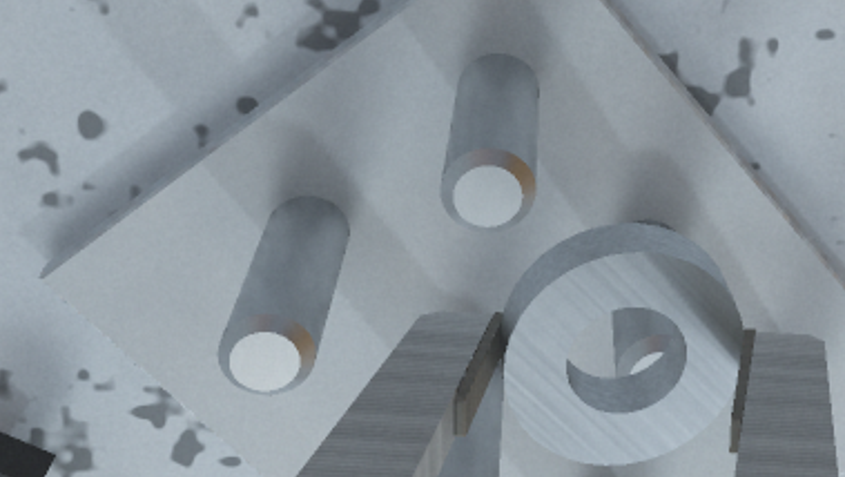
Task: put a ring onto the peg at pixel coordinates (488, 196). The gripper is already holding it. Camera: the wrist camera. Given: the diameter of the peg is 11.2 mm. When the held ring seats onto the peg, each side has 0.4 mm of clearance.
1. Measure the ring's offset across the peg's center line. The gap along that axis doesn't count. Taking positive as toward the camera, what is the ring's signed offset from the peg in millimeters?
-1.4 mm
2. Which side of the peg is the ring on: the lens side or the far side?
the far side
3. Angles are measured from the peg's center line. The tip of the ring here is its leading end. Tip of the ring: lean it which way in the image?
Right
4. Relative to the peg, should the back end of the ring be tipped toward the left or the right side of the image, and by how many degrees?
Toward the left side, 6 degrees
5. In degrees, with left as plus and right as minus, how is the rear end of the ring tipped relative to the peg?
-6°
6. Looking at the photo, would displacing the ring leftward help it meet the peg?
Yes
